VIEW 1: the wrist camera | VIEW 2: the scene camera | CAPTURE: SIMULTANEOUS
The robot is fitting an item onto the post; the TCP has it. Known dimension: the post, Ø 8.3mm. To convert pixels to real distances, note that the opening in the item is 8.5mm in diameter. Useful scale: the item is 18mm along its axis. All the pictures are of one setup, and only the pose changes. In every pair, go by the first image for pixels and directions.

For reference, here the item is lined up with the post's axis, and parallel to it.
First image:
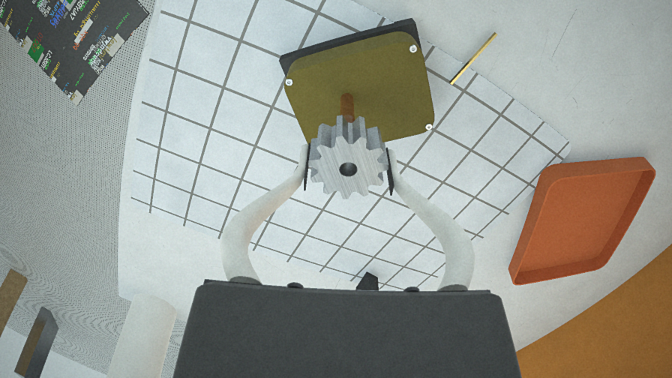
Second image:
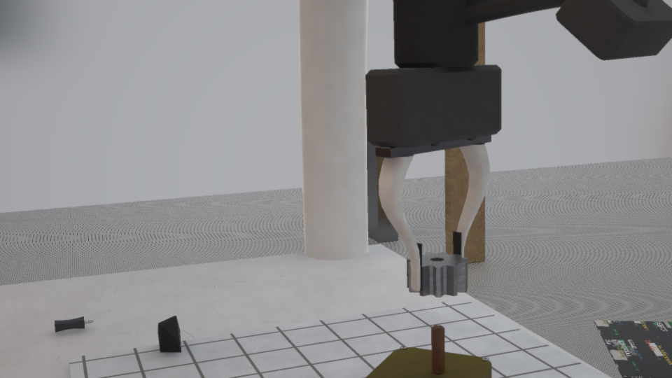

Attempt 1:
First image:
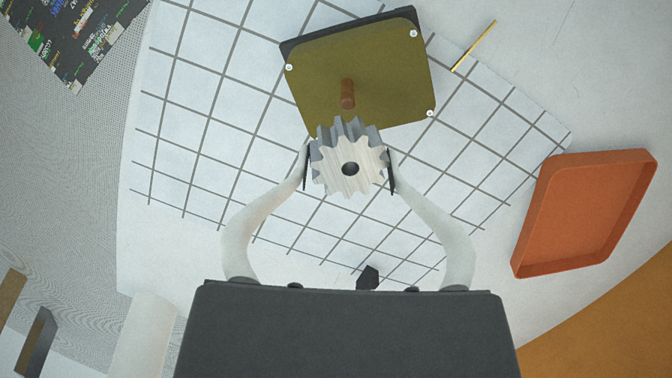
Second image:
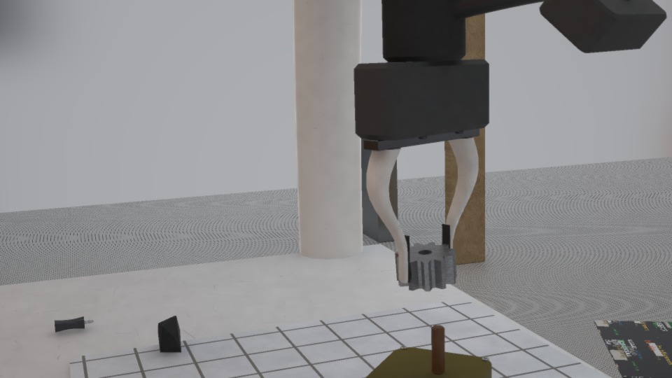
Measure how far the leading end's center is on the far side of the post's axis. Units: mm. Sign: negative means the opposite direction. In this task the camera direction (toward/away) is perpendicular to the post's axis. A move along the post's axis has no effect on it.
8.8

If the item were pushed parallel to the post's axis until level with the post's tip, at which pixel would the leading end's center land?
[345, 119]

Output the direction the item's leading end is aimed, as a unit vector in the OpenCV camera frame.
[-0.09, -0.64, 0.76]

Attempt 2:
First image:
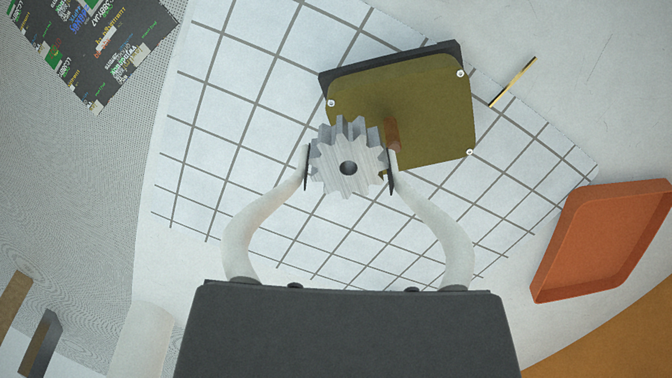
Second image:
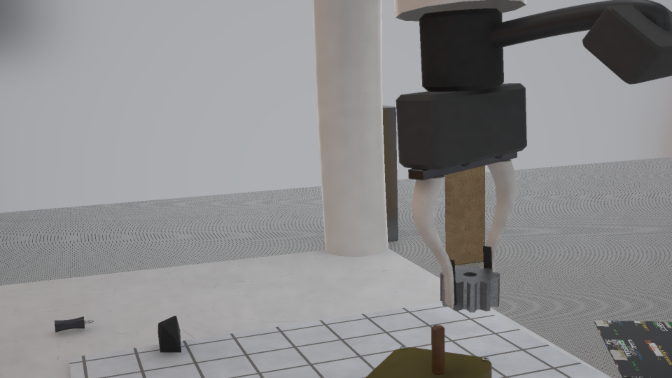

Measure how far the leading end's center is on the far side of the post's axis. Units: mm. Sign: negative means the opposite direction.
-9.8

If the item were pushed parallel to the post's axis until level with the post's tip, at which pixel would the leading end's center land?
[348, 136]

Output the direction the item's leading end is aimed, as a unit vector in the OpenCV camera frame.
[0.02, -0.62, 0.79]

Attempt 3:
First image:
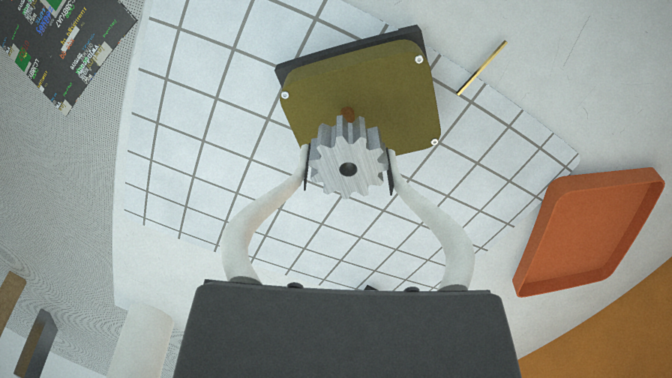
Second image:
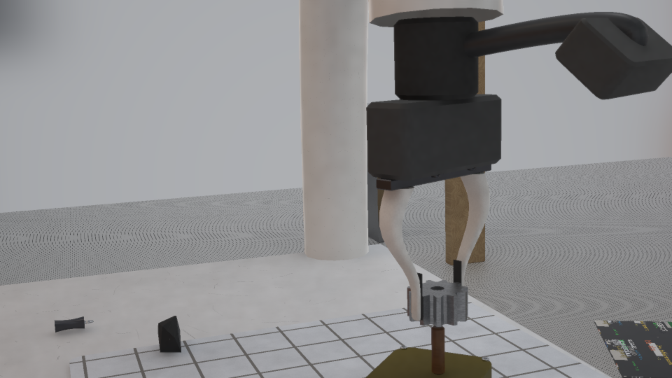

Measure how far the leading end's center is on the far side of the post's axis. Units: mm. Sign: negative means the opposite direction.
0.1

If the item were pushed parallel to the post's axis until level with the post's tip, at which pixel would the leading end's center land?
[347, 140]

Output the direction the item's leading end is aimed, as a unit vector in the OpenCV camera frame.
[0.02, -0.66, 0.75]

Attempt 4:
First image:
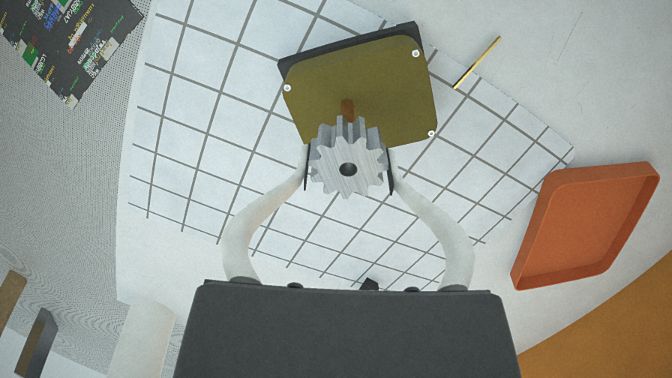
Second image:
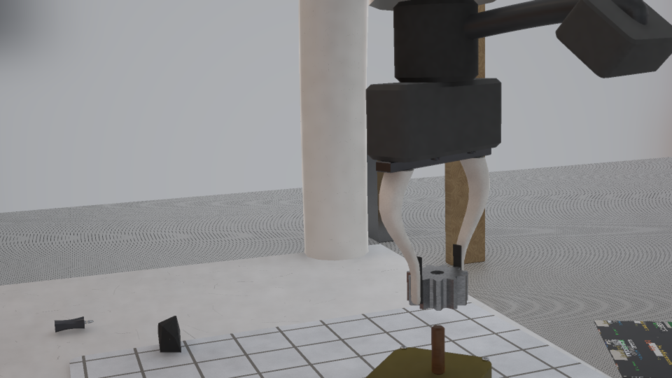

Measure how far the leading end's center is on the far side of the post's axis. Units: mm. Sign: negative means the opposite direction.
0.0

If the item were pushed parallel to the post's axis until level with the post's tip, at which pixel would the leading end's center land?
[347, 129]

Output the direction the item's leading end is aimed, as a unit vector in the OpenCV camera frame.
[0.02, -0.66, 0.75]
